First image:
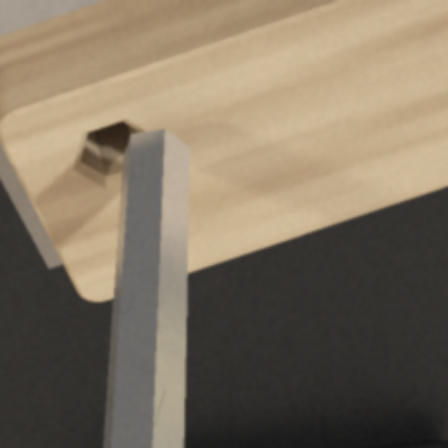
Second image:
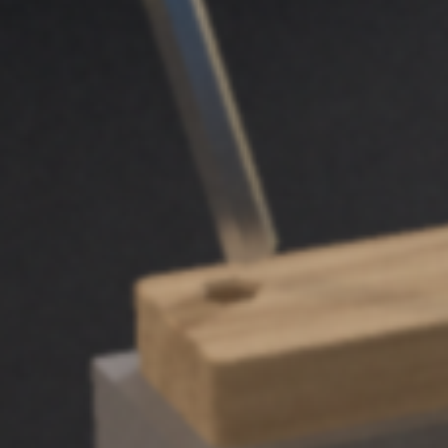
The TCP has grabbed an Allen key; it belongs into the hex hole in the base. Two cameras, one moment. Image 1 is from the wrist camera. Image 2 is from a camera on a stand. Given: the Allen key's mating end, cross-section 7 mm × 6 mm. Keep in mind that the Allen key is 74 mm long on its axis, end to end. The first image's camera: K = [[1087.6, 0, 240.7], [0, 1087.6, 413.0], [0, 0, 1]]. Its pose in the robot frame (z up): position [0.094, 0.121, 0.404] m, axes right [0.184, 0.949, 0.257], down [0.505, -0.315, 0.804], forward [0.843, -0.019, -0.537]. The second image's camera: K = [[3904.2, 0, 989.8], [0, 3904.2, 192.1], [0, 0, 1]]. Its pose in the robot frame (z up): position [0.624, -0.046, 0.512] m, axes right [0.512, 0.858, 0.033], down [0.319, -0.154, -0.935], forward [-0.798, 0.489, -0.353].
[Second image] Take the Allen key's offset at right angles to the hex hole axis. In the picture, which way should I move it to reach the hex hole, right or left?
left
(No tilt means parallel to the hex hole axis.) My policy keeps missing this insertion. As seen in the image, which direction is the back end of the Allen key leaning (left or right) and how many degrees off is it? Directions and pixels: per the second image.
Left, 14 degrees
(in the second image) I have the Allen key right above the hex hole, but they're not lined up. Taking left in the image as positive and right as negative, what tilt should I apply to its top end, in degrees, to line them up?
-14°
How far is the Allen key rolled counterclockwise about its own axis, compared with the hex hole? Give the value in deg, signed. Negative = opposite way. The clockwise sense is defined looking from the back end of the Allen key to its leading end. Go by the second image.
1
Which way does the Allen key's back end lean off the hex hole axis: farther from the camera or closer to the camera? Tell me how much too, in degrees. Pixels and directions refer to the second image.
Closer, 3°
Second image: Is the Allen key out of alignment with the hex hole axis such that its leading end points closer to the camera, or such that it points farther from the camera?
Farther
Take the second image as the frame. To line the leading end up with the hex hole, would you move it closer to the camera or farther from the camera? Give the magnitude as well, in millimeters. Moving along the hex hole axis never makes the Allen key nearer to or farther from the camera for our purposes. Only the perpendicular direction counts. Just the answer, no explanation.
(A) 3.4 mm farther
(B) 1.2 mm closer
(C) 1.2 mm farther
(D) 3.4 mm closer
D
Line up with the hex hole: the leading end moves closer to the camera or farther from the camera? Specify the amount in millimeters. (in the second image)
Closer, 3.4 mm
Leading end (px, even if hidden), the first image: (156, 150)
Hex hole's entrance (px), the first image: (115, 154)
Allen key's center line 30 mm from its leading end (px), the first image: (145, 400)
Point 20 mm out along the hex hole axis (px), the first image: (157, 298)
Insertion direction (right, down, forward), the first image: [-0.26, -0.80, 0.54]
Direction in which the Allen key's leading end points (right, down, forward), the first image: [-0.01, -0.84, 0.54]
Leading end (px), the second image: (253, 254)
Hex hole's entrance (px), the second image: (229, 290)
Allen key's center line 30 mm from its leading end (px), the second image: (188, 49)
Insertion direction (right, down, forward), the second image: [-0.03, 0.94, 0.35]
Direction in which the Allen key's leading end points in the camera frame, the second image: [0.19, 0.88, 0.44]
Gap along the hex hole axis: 3.6 mm
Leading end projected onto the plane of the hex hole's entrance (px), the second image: (254, 279)
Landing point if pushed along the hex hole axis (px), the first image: (148, 127)
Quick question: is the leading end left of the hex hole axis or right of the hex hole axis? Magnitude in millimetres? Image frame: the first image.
Right, 4.1 mm
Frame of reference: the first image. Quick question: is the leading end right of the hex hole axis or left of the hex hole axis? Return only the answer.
Right
